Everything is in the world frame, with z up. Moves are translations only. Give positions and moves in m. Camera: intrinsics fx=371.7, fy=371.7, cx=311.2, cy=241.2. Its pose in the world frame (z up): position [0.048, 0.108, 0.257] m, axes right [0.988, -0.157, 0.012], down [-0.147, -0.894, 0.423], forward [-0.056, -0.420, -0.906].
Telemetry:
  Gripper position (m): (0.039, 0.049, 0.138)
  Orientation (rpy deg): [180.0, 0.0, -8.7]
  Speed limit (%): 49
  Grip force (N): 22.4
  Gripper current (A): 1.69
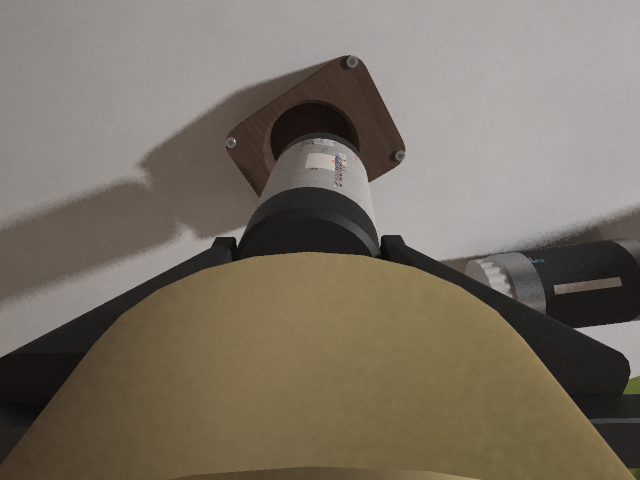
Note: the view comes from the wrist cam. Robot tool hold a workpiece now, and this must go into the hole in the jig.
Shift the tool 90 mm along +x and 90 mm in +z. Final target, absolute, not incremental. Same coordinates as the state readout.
(0.129, 0.049, 0.228)
